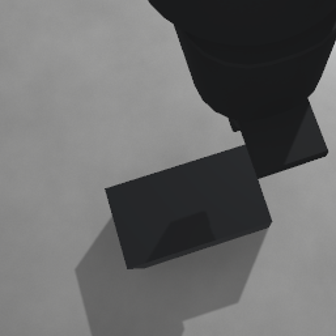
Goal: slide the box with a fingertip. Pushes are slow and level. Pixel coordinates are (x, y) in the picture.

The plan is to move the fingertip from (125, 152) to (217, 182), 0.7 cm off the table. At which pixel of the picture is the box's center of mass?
(192, 209)

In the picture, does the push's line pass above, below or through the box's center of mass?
Above it

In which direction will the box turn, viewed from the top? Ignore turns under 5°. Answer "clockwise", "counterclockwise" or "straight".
clockwise
